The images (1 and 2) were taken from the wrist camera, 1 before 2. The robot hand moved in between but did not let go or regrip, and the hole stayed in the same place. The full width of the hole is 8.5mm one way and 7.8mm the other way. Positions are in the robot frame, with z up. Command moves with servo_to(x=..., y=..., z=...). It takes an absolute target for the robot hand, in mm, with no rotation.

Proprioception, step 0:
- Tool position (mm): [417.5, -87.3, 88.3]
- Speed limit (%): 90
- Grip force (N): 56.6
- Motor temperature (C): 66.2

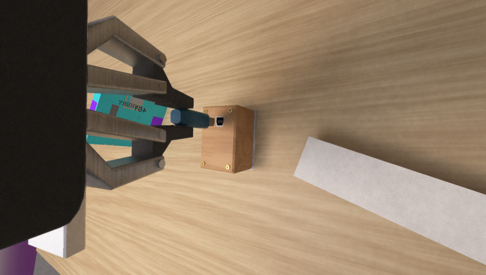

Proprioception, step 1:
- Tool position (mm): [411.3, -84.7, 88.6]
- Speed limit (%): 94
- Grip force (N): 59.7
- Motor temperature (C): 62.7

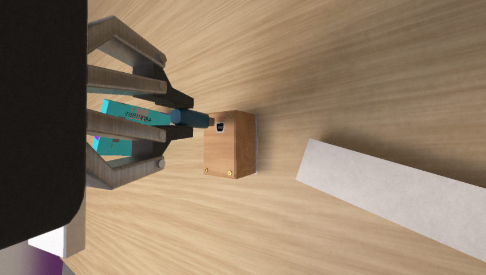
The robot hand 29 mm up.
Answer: servo_to(x=411.3, y=-84.7, z=117.6)
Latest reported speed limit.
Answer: 94%
